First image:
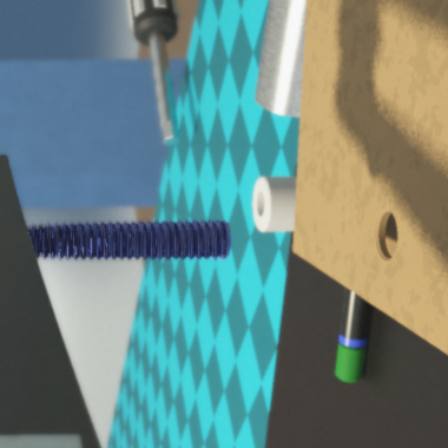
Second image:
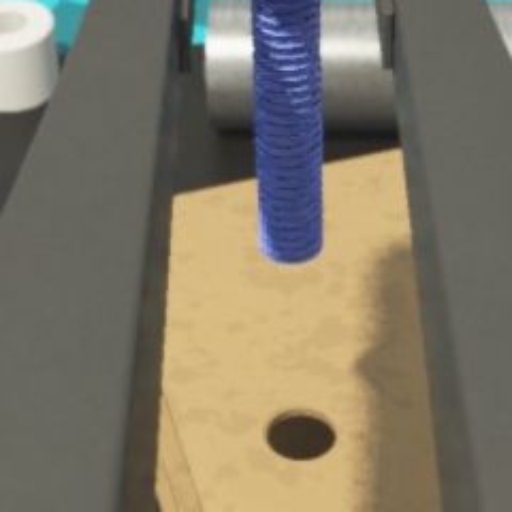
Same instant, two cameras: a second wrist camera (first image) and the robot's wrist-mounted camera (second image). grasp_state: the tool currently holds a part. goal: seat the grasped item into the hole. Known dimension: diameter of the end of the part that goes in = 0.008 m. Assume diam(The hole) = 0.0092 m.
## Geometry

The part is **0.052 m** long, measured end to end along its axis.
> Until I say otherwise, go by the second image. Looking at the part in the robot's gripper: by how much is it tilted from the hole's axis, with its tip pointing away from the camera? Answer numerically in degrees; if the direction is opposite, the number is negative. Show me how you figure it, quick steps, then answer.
Tip at x=291, y=245
30 mm back along its center line: x=286, y=35
If it were straight, that would be at x=285, y=36
The difference has a component of 0.1 px farther from the camera
At about 4.84 px/mm, that's 0.1 / 4.84 = 0.0 mm
Its rear end leans asin(0.0 / 30) = 0° that way
Final answer: 0
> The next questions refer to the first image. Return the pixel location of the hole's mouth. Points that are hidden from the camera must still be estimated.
x=386, y=234
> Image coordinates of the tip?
x=226, y=239
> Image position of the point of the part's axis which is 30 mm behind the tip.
x=71, y=241
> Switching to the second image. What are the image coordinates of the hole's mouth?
x=301, y=431
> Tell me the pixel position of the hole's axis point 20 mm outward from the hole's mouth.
x=298, y=313
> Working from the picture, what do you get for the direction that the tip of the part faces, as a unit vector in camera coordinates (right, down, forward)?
[0.03, 0.88, 0.47]
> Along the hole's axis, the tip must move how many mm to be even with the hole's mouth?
30.8 mm
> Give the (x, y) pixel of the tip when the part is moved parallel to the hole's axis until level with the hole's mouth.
x=297, y=431
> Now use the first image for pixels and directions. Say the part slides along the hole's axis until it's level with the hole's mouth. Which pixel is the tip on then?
x=385, y=237
